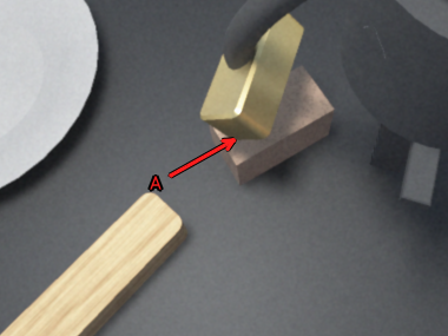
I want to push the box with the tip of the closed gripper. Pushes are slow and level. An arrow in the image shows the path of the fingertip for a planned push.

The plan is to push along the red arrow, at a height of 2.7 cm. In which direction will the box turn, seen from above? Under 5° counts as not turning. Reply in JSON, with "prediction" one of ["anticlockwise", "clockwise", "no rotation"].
{"prediction": "no rotation"}

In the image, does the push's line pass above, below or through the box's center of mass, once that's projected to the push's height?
Through it

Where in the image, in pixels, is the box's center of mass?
(270, 126)

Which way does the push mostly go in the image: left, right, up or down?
right
